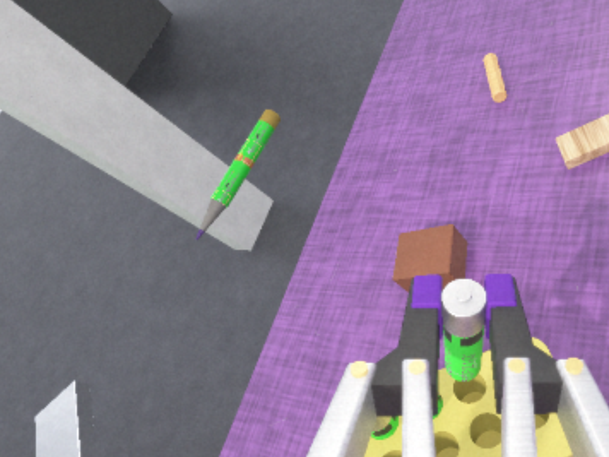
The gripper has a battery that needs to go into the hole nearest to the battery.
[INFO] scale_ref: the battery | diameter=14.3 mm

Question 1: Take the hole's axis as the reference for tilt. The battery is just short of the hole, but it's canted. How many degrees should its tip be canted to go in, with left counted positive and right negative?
-7°
